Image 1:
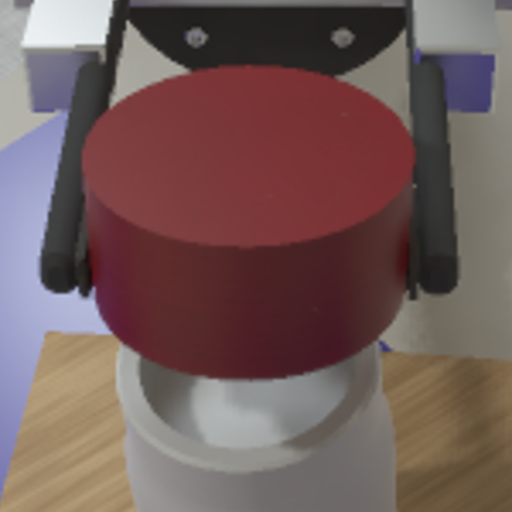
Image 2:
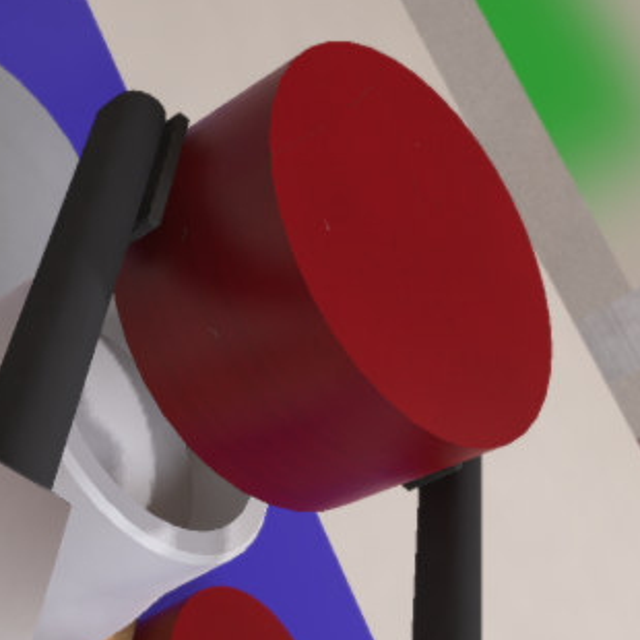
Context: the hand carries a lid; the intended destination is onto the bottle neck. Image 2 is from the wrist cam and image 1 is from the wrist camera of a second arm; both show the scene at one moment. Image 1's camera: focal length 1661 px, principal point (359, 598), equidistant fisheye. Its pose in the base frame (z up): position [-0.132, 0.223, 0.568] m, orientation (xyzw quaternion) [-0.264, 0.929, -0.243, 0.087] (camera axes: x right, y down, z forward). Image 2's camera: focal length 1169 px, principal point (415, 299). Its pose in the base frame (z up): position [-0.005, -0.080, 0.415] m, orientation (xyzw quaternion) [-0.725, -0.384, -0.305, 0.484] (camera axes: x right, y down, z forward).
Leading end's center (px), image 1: (249, 279)
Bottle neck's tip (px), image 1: (247, 358)
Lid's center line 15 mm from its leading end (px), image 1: (248, 213)
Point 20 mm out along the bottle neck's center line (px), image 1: (237, 291)
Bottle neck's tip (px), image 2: (163, 399)
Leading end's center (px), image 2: (271, 317)
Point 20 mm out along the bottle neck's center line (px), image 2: (265, 338)
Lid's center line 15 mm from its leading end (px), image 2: (349, 278)
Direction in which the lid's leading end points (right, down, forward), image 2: [-0.77, 0.37, 0.52]
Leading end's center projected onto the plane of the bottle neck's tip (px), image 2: (151, 389)
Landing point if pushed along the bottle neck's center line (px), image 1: (259, 358)

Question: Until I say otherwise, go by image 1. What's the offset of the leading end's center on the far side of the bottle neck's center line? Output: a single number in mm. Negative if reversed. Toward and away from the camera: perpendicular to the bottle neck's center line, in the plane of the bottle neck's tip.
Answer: -0.4

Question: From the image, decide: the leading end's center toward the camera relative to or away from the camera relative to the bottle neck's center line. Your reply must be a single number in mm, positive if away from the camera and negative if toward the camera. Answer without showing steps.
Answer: -0.4

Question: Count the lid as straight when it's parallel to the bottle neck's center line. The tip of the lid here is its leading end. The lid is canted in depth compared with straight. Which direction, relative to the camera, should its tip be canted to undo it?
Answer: Away from the camera

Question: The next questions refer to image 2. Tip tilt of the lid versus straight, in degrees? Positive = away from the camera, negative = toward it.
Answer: +12°
